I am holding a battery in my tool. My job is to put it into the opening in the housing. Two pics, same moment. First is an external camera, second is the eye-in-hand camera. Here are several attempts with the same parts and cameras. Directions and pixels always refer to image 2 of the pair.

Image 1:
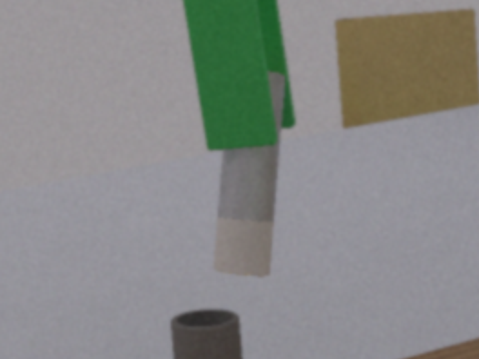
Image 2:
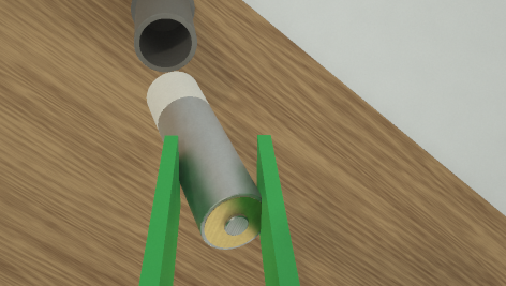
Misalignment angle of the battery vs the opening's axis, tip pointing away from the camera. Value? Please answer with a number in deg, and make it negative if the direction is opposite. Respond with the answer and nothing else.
-6
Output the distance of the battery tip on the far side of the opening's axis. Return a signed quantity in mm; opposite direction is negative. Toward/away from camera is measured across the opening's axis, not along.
13
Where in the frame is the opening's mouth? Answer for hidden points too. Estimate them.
x=165, y=43

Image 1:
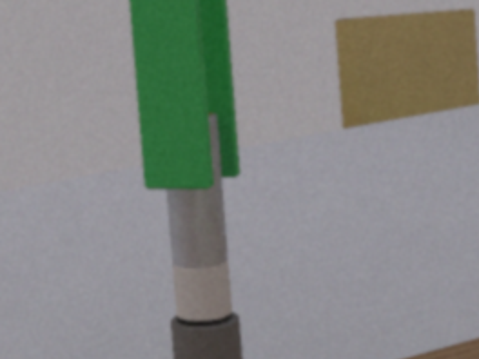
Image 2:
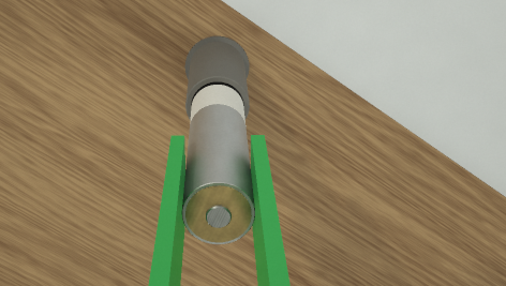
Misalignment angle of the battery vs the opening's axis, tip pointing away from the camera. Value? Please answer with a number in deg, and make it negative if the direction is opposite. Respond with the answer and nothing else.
0
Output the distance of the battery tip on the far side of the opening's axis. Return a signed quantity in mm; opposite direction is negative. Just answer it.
0
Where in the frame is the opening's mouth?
x=217, y=106

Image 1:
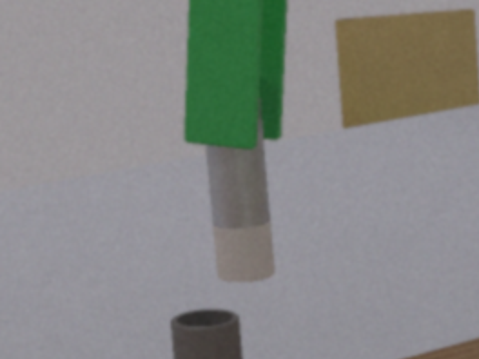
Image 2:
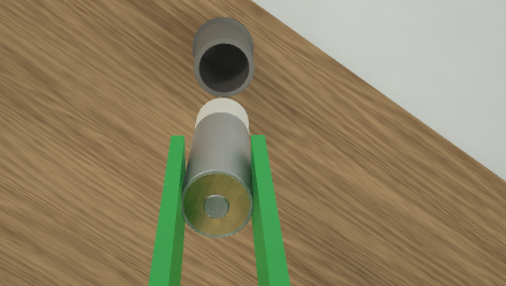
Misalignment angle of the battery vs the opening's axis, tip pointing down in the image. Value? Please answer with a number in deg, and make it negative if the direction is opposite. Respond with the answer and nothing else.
0
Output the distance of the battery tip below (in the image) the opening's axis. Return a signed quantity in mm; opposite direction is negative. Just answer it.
16
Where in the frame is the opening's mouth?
x=224, y=68

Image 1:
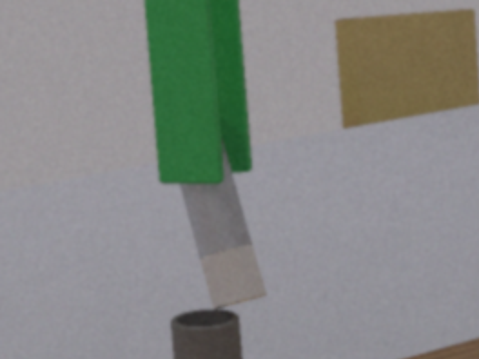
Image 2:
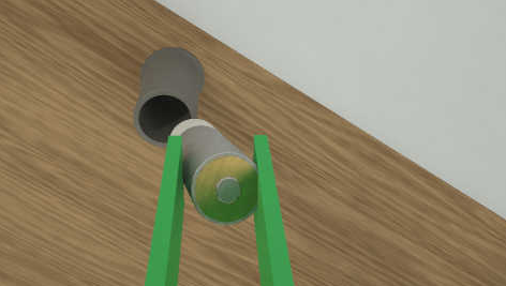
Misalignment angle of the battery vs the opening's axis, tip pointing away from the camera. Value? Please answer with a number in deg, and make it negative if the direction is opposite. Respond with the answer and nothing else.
19
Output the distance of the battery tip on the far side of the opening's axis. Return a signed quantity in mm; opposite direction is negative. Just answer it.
7
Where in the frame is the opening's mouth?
x=164, y=119

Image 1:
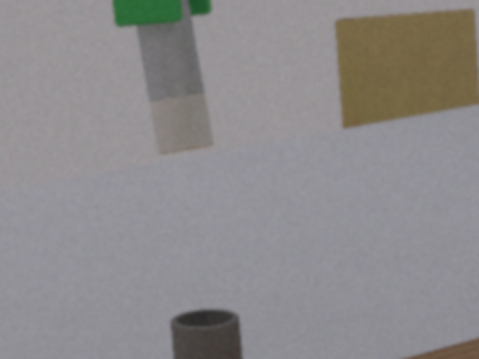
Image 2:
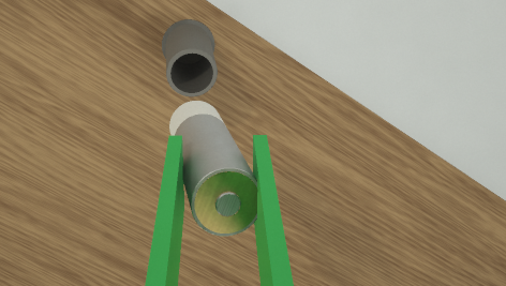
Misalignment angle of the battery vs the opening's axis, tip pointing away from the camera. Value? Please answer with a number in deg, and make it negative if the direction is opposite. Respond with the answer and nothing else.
8
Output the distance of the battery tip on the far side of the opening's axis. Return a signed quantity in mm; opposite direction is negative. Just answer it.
-1
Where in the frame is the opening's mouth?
x=191, y=73

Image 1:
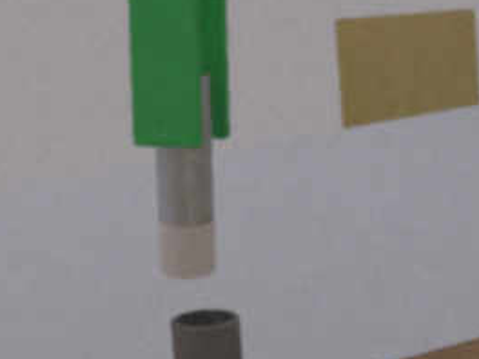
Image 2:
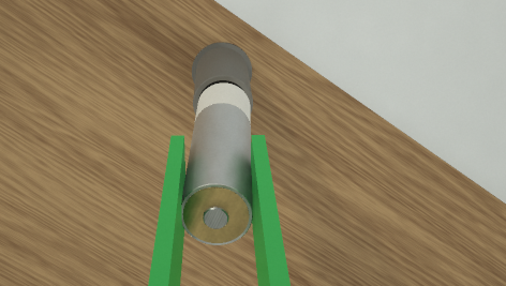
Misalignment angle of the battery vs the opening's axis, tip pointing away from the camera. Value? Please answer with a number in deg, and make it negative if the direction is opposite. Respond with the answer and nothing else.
-4
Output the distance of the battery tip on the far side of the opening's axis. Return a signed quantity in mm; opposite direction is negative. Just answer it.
-5
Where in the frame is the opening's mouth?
x=223, y=103
